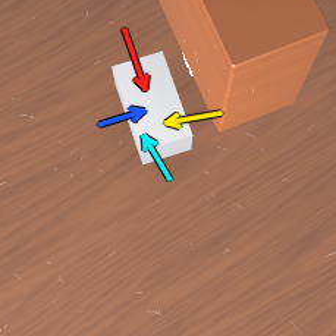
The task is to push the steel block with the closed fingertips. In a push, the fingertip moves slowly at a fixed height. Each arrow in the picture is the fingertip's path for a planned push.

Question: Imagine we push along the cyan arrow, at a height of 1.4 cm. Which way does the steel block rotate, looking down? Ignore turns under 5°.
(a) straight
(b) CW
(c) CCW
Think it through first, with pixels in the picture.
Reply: The push goes from (169, 178) to (144, 136).
In the picture, it goes mostly up.
The center of mass is at (152, 108).
The push's line passes left of the center of mass.
Pushing up, left of the center of mass, turns it clockwise.
Answer: b
